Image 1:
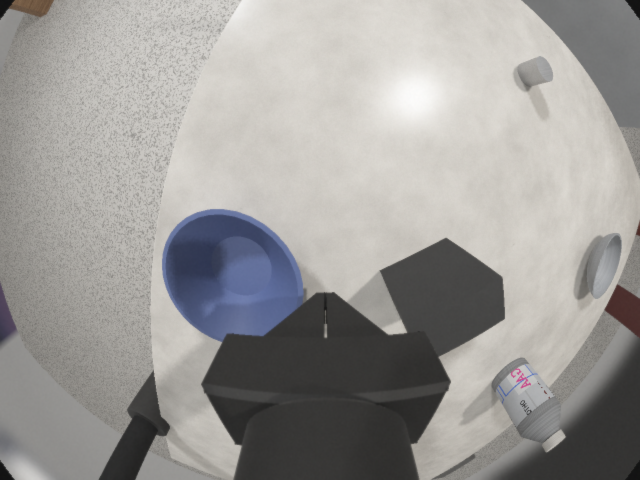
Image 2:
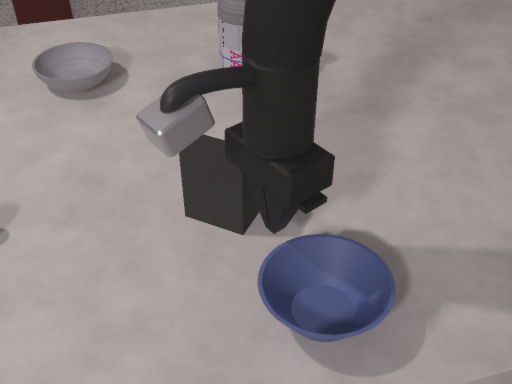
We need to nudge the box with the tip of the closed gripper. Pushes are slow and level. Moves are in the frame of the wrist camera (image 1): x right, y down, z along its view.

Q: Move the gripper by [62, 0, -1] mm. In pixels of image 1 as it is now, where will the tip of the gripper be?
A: [419, 296]

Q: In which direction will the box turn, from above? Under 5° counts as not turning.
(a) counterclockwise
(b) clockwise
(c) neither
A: c

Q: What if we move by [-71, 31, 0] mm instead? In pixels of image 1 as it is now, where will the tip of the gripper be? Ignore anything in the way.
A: [222, 339]
